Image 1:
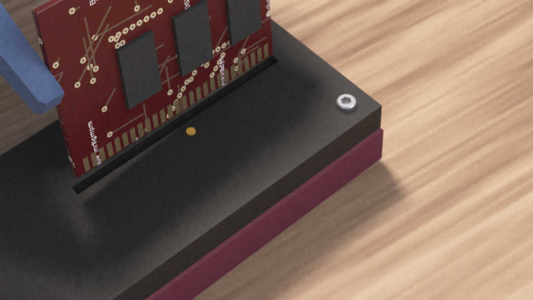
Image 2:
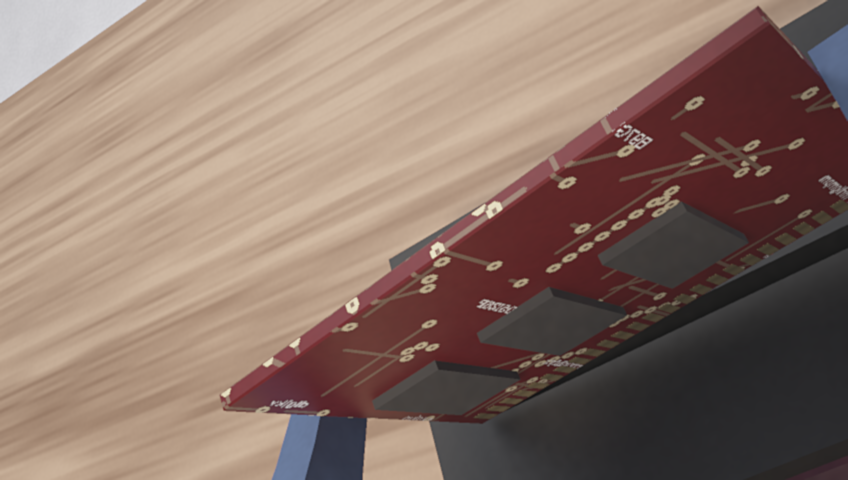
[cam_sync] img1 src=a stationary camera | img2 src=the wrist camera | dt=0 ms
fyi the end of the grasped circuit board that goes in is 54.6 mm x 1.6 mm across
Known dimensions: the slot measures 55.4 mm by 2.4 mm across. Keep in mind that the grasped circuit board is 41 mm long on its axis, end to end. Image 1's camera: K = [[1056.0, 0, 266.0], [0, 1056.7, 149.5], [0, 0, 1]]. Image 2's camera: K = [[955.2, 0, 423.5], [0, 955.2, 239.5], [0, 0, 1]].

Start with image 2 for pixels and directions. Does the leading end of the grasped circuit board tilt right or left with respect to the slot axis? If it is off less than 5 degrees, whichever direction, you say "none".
none
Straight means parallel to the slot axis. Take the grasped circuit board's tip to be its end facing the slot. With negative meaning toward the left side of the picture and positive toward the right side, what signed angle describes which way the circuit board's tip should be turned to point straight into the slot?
-3°
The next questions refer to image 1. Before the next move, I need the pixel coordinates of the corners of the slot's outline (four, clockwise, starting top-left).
(71, 187), (271, 55), (278, 61), (77, 194)
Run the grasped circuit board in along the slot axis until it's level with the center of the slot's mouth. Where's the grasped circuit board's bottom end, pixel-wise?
(180, 121)
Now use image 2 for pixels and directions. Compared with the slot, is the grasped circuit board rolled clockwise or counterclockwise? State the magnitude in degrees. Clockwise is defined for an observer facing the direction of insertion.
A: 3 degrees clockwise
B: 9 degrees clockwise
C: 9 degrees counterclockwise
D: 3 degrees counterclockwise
D
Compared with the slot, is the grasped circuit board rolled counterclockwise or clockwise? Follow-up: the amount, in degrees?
Counterclockwise, 3 degrees
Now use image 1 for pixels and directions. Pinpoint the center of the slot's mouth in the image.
(179, 121)
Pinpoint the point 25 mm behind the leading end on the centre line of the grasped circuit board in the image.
(164, 17)
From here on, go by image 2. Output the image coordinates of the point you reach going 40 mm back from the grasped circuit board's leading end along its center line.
(455, 243)
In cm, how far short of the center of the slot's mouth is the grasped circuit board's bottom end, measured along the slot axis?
0.4 cm
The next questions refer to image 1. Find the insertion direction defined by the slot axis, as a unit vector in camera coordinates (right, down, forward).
[0.05, 0.62, 0.78]
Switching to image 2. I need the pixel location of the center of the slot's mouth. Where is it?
(681, 316)
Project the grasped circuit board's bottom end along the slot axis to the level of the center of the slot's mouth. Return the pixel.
(680, 315)
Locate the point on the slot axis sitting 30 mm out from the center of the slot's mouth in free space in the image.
(555, 233)
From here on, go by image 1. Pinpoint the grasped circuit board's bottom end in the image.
(178, 111)
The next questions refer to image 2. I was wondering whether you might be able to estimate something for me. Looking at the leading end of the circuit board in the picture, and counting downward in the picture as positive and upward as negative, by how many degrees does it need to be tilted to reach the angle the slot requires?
+7°
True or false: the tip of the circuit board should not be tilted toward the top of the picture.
True
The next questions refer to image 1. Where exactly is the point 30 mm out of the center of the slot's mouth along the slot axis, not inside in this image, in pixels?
(162, 22)
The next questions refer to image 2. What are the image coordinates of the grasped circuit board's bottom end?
(668, 307)
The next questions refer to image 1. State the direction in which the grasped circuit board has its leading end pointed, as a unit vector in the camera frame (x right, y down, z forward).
[0.05, 0.72, 0.69]
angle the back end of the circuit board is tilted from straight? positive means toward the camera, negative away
-7°
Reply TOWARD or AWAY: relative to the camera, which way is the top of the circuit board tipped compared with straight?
AWAY
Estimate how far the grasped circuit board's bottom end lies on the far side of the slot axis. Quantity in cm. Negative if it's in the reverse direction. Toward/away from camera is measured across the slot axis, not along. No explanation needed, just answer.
0.0
